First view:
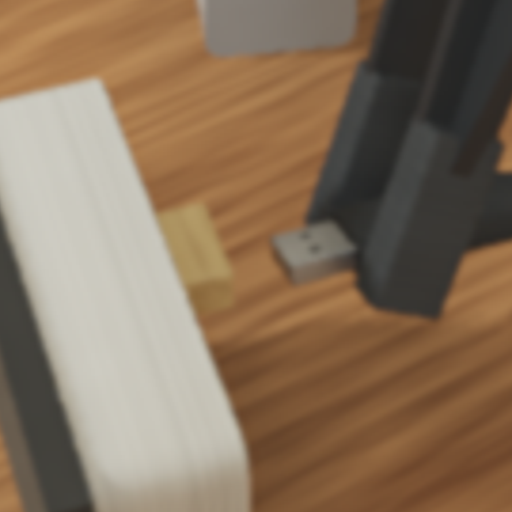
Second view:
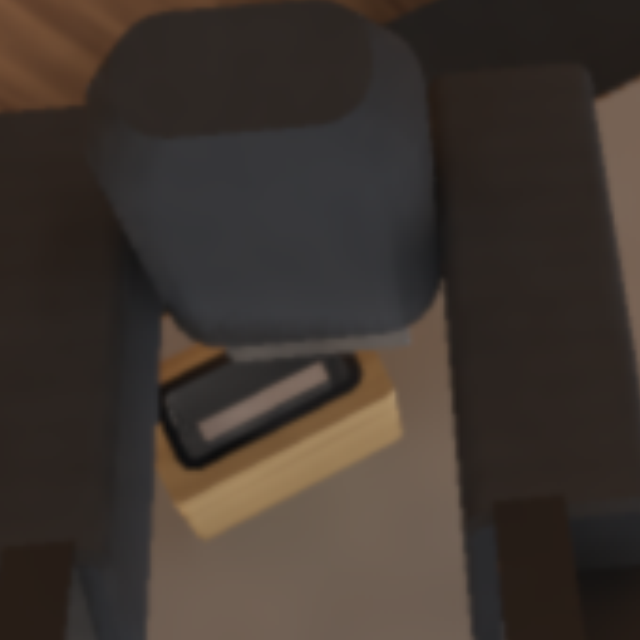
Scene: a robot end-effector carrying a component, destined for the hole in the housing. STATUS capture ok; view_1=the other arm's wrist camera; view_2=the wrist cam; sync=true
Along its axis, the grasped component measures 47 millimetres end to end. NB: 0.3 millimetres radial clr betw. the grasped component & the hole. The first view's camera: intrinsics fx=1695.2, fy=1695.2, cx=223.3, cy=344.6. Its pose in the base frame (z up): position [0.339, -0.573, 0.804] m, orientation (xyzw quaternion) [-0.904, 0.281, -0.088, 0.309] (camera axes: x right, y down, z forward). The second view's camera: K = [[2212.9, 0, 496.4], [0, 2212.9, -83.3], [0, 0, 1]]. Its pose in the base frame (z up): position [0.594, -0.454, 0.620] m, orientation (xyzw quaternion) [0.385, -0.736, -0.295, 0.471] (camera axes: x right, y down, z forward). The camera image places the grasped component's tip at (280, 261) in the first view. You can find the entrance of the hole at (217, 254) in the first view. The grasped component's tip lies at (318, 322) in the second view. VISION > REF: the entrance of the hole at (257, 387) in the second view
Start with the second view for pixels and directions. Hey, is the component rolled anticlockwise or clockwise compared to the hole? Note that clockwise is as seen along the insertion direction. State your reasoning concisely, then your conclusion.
Across its tip, its midline runs from (229, 330) to (407, 314)
Matched to the hole, that would run from (237, 363) to (398, 281)
So it's rolled about 23° clockwise
=> Clockwise

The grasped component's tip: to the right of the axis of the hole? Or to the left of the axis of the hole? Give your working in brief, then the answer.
Tip at (318, 322), hole at (257, 387)
Gap along the axis ≈ 9.7 mm
Pushed straight in, it lands at (329, 358)
Its miss has a component of 71.1 px to the right
Scale that way ≈ 14.07 px/mm
Offset = 71.1 / 14.07 = 5.1 mm
=> Right

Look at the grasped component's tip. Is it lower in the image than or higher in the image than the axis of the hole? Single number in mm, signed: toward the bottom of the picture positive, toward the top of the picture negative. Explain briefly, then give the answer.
Tip at (318, 322), hole at (257, 387)
Gap along the axis ≈ 9.7 mm
Pushed straight in, it lands at (329, 358)
Its miss has a component of 29.4 px toward the top of the picture
Scale that way ≈ 13.98 px/mm
Offset = 29.4 / 13.98 = 2.1 mm
=> -2.1

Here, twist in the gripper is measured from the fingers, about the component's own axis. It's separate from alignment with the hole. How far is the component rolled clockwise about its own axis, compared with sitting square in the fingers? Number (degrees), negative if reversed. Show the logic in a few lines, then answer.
Across its tip, its midline runs from (229, 330) to (407, 314)
Square in the fingers, that would run from (229, 330) to (407, 314)
So it's rolled about 0°
=> 0

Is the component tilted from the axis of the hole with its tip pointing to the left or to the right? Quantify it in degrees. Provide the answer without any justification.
0 degrees
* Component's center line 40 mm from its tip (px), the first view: (493, 206)
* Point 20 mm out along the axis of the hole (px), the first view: (325, 227)
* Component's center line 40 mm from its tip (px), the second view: (257, 119)
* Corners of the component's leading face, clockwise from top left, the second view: (228, 297), (405, 281), (410, 347), (230, 363)
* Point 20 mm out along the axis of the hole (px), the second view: (223, 312)
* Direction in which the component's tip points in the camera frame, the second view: [0.01, 0.42, 0.91]
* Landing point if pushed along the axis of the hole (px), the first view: (227, 275)
